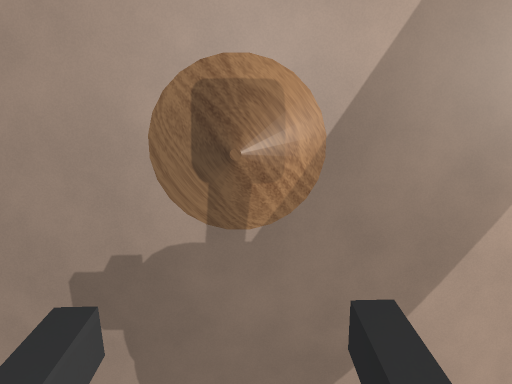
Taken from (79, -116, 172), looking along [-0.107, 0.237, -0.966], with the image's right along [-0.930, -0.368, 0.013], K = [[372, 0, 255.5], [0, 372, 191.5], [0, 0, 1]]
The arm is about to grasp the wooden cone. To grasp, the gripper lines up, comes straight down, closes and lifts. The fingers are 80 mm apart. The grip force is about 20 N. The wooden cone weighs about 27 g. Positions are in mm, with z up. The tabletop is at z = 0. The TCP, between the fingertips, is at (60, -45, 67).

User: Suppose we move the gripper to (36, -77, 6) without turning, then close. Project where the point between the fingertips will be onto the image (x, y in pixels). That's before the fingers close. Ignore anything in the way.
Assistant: (306, 207)

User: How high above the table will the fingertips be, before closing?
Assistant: 6 mm

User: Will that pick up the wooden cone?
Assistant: No

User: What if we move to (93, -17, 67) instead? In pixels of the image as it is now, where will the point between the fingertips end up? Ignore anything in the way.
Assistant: (103, 365)
